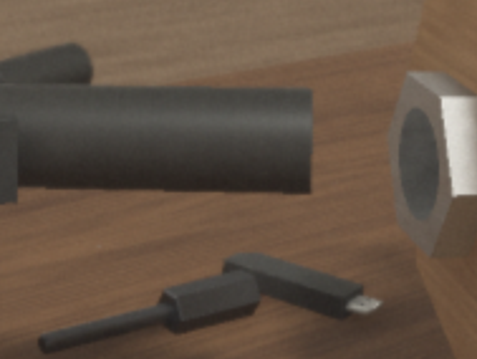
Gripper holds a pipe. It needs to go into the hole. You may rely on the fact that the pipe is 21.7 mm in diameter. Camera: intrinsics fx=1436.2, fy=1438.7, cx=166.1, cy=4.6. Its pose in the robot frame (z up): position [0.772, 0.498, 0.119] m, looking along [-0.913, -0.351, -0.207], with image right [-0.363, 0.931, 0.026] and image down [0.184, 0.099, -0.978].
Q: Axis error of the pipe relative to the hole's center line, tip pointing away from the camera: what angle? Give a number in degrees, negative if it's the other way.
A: -17
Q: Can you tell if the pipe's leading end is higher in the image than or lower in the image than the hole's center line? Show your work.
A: Tip at (311, 141), hole at (418, 163)
Gap along the axis ≈ 23.2 mm
Pushed straight in, it lands at (419, 137)
Its miss has a component of 26.0 px up in the image
Scale that way ≈ 4.84 px/mm
Offset = 26.0 / 4.84 = 5.4 mm
So: Higher
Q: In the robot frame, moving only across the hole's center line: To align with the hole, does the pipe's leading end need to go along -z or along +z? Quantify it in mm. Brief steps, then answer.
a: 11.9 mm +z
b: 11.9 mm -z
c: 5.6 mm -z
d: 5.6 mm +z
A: Move down in the image ≈ 5.4 mm, along [0.27, 0.17, -0.95]
Move farther from the camera ≈ 1.5 mm, along [-0.81, -0.50, -0.32]
z: 5.4 × -0.95 + 1.5 × -0.32 = -5.6 mm
So: c
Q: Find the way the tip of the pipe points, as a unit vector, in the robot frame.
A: [-0.26, 0.97, 0.04]
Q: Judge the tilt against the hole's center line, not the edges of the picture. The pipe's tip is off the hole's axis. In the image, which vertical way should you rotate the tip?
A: Up
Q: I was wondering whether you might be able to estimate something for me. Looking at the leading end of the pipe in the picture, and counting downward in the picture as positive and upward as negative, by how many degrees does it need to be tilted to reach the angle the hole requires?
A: -3°
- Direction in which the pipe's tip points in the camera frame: [0.99, 0.01, -0.11]
